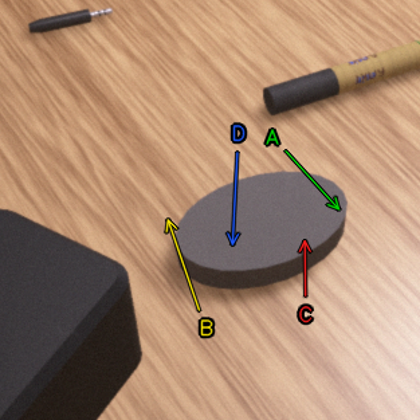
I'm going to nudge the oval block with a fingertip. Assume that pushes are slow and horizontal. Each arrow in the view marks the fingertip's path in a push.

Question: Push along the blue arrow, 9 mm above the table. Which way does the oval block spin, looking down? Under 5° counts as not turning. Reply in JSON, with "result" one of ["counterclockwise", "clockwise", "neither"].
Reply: {"result": "counterclockwise"}
